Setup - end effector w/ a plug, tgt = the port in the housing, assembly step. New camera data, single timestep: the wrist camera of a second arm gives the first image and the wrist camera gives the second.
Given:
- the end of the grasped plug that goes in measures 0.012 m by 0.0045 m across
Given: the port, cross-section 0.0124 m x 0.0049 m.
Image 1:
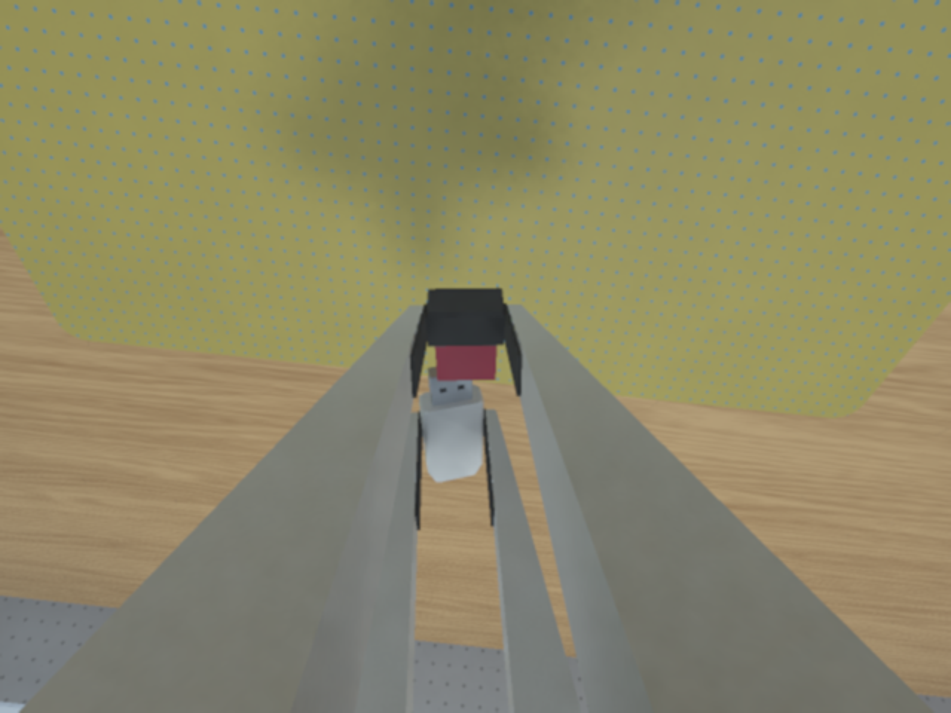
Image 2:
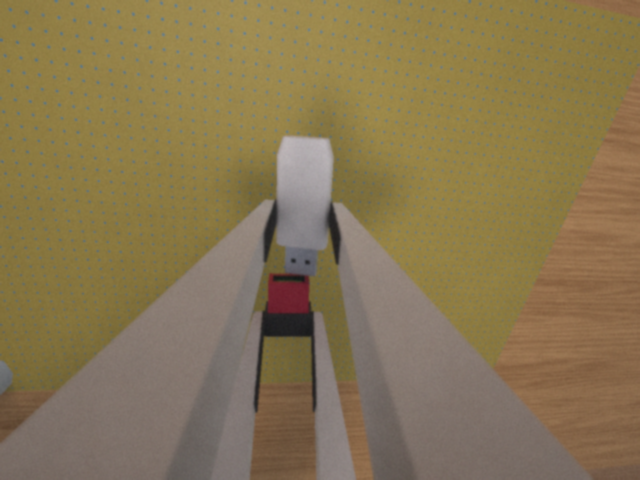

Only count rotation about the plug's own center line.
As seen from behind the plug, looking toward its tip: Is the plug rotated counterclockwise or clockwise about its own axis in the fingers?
clockwise
